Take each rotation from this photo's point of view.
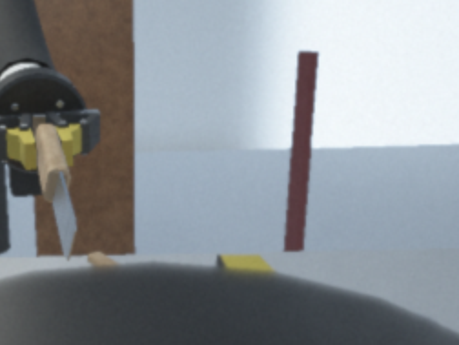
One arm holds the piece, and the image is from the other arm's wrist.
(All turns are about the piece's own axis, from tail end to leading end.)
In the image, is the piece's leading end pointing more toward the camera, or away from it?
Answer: toward

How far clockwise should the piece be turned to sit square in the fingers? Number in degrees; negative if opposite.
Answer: -13
